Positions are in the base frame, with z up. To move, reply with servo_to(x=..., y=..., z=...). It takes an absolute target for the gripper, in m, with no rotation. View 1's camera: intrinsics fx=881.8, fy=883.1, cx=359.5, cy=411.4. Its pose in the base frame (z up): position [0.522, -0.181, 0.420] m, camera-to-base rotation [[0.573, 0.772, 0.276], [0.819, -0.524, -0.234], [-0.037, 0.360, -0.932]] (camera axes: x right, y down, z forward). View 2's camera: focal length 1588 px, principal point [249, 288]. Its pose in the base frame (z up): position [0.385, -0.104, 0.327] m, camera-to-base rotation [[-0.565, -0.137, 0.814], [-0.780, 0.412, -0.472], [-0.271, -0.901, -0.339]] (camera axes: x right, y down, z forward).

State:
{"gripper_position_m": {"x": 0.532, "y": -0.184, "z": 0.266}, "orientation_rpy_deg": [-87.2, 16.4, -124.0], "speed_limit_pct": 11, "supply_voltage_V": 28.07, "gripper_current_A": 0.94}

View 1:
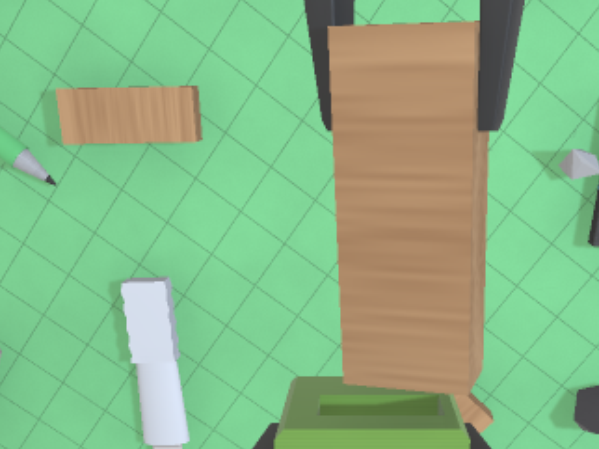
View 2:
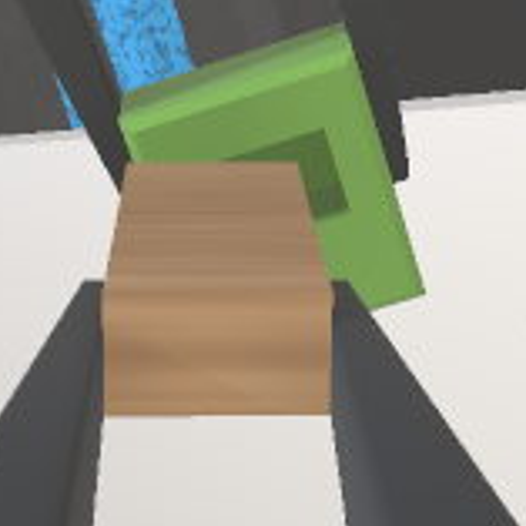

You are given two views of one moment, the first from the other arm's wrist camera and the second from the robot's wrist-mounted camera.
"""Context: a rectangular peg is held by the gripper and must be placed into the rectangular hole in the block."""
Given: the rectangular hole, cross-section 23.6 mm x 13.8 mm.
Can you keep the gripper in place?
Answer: servo_to(x=0.532, y=-0.184, z=0.266)
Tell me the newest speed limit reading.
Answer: 11%
